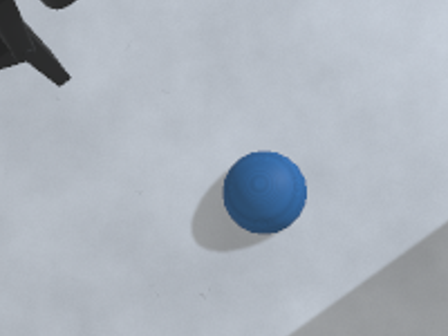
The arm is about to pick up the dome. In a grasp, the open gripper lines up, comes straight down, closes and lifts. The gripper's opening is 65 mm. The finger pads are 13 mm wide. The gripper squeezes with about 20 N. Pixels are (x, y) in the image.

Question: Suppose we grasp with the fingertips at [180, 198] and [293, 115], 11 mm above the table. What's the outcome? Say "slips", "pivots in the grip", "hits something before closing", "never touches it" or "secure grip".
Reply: slips
